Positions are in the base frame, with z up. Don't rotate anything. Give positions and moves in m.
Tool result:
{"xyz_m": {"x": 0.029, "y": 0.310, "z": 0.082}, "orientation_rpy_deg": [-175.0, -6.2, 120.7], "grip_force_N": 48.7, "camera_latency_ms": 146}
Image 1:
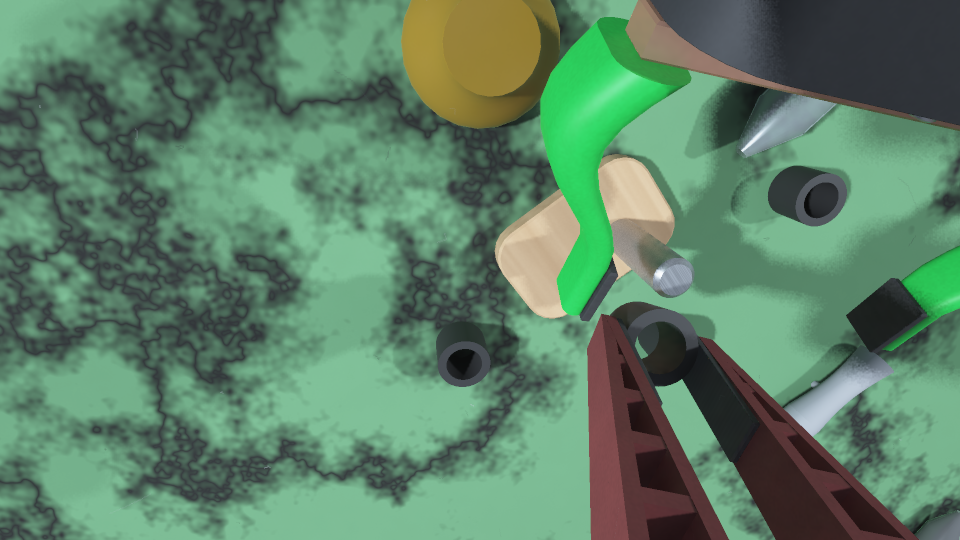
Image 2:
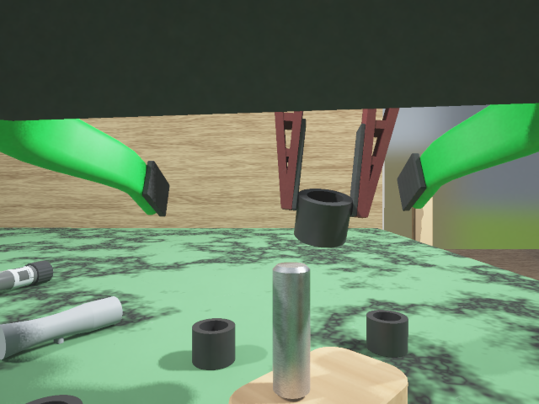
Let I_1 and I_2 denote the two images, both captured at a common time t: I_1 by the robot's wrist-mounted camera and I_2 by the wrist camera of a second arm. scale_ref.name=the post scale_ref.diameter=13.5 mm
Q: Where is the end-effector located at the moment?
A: {"x": 0.029, "y": 0.310, "z": 0.082}
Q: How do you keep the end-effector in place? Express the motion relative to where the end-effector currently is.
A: {"x": 0.000, "y": 0.000, "z": 0.000}
